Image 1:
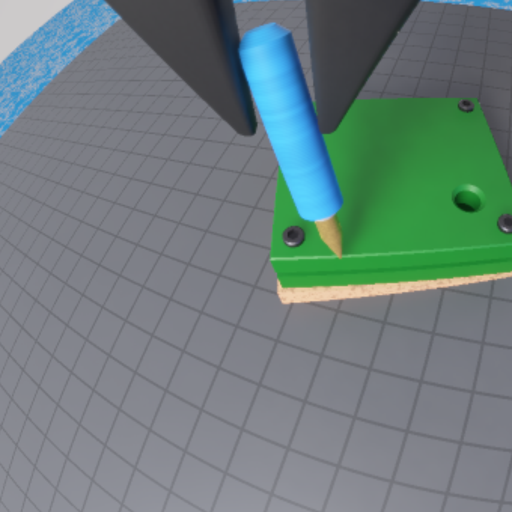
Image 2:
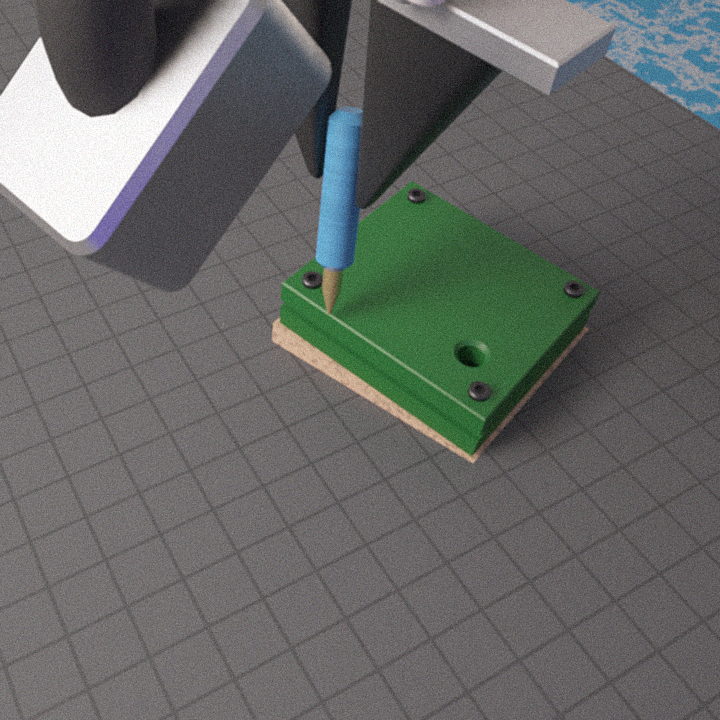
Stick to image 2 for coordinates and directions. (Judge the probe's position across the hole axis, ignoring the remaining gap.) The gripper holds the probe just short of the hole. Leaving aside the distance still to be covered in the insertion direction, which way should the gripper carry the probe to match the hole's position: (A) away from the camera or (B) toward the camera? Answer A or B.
B
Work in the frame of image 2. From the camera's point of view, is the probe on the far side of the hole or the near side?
The far side
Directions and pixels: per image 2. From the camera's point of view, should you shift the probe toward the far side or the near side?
The near side
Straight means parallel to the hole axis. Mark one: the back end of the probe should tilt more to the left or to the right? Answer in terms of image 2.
right
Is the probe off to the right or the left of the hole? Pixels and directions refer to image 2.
It's off to the left.
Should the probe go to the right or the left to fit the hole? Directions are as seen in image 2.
It should go to the right.
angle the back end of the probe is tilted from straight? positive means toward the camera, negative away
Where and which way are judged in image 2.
-20.2°
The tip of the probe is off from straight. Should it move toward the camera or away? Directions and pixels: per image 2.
away
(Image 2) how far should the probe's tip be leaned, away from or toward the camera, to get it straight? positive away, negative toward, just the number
+20.2°
